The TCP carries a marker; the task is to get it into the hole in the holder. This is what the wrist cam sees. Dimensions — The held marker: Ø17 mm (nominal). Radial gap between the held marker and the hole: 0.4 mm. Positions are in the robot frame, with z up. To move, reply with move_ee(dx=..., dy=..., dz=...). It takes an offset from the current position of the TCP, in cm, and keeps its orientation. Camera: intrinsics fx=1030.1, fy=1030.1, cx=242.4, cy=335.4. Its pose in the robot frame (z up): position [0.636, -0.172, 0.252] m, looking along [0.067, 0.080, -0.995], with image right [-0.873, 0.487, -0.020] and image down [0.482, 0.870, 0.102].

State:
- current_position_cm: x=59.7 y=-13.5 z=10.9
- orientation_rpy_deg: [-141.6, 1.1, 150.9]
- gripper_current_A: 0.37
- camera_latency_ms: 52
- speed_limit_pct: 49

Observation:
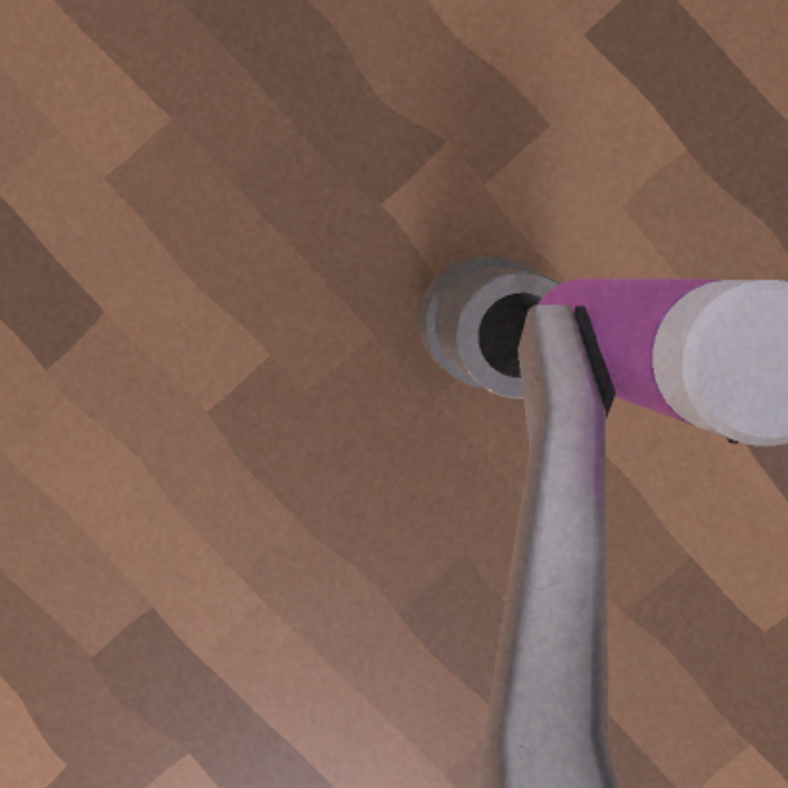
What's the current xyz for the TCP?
x=59.7 y=-13.5 z=10.9

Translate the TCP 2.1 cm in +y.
move_ee(dx=0.0, dy=2.1, dz=0.0)

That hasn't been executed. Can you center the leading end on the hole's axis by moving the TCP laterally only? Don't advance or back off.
move_ee(dx=0.2, dy=0.3, dz=0.0)
